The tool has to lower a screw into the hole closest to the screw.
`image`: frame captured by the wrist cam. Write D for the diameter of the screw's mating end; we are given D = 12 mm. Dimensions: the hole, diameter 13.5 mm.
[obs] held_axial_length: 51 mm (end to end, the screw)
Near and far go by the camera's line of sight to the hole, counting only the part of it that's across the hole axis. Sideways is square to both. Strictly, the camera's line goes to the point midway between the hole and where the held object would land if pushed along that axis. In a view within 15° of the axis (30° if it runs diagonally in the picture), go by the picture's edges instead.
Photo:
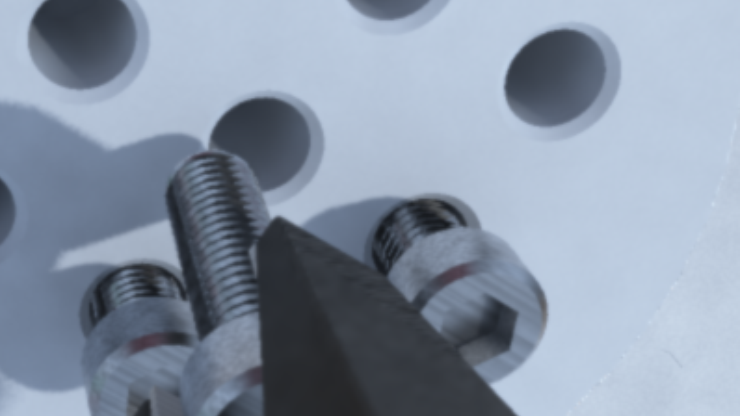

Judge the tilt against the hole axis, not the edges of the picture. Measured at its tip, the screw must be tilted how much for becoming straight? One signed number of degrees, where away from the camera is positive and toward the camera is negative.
+3°
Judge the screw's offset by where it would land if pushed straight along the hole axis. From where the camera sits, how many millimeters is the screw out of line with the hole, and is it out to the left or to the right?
8.0 mm, to the left
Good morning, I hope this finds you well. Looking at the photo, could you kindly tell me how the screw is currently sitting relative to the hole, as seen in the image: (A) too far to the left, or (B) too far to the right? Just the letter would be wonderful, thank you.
A
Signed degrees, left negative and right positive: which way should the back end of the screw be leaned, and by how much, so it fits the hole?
+3°
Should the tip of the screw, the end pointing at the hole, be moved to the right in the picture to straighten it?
No
